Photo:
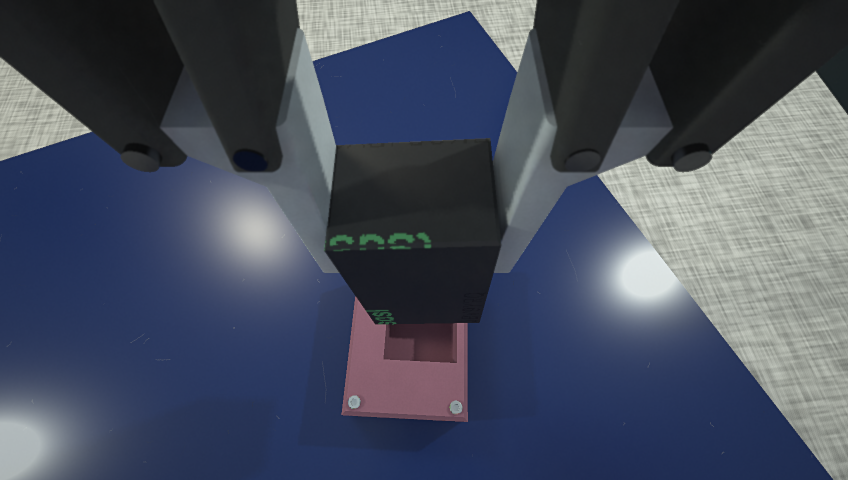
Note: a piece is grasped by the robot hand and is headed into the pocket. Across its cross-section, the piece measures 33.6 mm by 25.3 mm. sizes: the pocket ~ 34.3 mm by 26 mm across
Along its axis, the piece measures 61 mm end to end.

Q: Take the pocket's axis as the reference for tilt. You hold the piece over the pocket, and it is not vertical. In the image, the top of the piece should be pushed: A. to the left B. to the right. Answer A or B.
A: B
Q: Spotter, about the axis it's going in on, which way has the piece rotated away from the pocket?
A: Counterclockwise
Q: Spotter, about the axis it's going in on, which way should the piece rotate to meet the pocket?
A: Clockwise
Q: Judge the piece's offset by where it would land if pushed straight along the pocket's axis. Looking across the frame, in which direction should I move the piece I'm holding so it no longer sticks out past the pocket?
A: To the left.
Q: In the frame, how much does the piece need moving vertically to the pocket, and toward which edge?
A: 3 mm, toward the bottom edge
